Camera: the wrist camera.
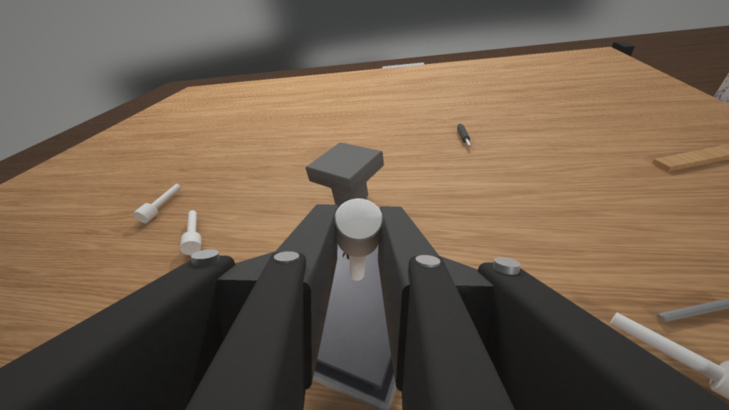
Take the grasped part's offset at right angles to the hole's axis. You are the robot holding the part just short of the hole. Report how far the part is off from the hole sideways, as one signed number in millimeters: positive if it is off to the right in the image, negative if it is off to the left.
+2 mm
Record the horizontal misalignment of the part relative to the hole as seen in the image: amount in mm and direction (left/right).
2 mm right
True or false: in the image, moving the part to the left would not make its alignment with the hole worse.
True
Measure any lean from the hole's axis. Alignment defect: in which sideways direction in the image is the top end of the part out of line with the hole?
Right
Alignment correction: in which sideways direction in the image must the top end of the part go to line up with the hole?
Left
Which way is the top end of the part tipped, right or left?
It's tipped right.
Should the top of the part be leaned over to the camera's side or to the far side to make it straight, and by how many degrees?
To the far side, 20 degrees.
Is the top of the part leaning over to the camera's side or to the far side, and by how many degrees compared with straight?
To the camera's side, 20 degrees.
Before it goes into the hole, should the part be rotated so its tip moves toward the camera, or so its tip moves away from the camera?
It should be rotated so its tip moves toward the camera.
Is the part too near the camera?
Yes
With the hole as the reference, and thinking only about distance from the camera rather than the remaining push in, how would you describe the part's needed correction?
Further from the camera
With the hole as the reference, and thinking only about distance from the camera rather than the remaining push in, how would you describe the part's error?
Closer to the camera than the target
